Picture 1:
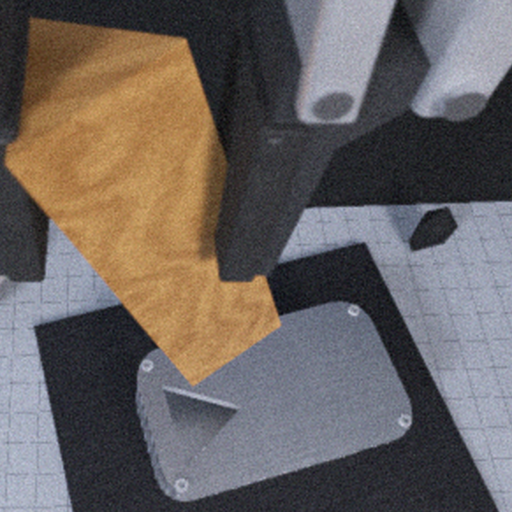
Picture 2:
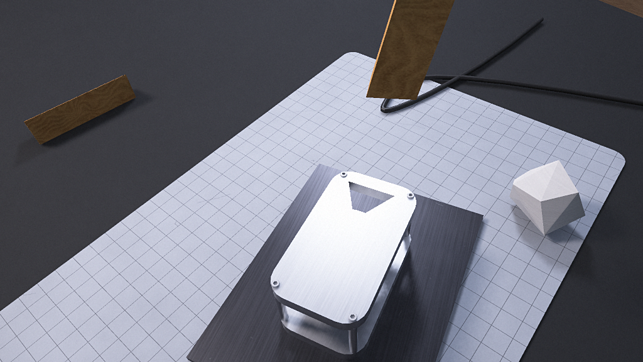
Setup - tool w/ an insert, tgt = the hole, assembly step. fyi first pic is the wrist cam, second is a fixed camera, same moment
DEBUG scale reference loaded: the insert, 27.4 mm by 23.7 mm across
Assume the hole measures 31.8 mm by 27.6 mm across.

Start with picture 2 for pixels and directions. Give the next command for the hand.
Swing the insert's back end 15° left and 13° toward the camera, pivoting on its leading end. Twist it 15° counterclockwise, as seen from its back end. Shift the insert 8 mm left and 3 mm away from the camera. Then slide it straight in.
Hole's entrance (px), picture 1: (196, 418)
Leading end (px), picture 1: (219, 332)
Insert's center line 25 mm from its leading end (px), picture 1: (197, 293)
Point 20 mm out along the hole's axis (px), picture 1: (202, 409)
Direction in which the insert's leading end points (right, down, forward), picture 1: [0.34, 0.49, 0.80]
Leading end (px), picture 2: (384, 90)
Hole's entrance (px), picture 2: (365, 198)
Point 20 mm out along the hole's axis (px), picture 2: (365, 176)
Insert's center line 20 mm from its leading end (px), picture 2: (397, 50)
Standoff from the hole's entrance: 84 mm
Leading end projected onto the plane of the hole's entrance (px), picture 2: (379, 203)
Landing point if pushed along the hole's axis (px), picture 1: (189, 395)
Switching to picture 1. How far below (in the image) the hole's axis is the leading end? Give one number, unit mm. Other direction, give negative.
-9
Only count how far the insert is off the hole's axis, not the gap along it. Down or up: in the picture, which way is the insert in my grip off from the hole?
up
